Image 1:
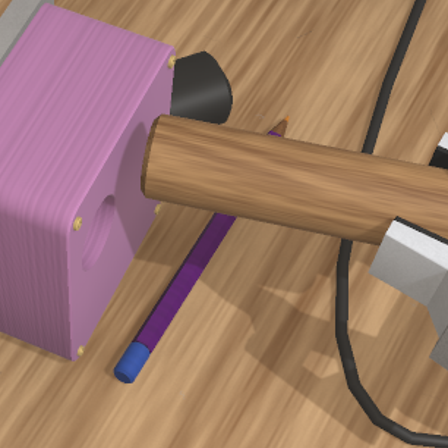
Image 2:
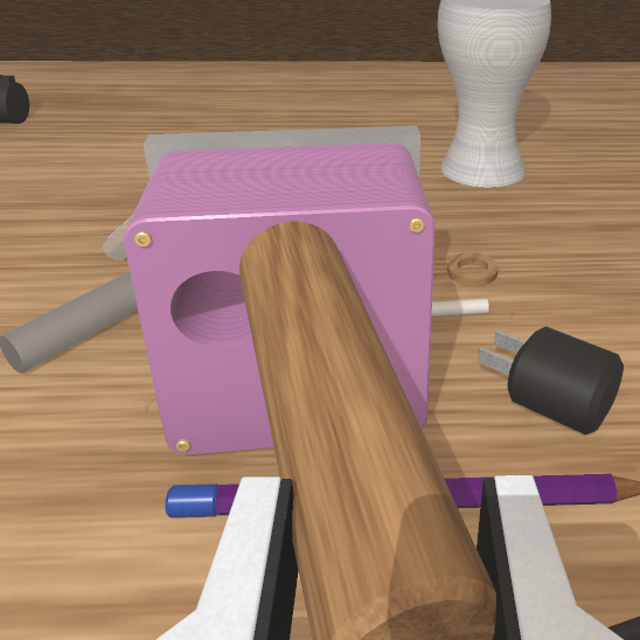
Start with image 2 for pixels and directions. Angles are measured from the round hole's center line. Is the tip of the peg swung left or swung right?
It's swung left.
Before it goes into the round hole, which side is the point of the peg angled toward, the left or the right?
It's angled toward the left.
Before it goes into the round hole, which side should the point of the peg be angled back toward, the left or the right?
It should be angled back toward the right.
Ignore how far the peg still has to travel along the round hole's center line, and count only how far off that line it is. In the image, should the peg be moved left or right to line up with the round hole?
Left
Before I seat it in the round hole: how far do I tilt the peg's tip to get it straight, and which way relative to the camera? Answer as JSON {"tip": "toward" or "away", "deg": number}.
{"tip": "toward", "deg": 2.4}
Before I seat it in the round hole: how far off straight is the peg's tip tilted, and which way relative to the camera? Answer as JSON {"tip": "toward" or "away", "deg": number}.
{"tip": "away", "deg": 2.4}
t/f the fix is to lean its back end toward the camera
false
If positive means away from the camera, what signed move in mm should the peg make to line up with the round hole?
+23.4 mm
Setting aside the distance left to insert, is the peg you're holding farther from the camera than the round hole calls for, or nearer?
Nearer
